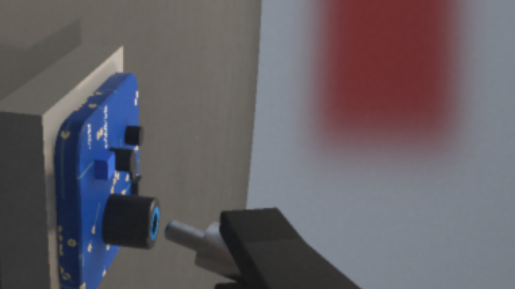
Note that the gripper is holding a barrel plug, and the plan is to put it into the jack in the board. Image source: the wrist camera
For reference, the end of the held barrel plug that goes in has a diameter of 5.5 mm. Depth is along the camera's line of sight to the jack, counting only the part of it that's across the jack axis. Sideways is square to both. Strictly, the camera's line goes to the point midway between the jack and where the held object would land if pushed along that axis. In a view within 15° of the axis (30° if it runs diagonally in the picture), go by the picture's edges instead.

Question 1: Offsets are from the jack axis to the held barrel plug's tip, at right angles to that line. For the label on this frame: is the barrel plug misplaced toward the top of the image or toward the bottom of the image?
Bottom
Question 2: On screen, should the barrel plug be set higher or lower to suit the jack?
higher
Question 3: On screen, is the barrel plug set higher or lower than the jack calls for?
lower
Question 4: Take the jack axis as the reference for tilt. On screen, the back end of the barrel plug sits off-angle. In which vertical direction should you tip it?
Up
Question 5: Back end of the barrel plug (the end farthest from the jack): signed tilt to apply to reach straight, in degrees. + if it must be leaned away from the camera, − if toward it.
9°
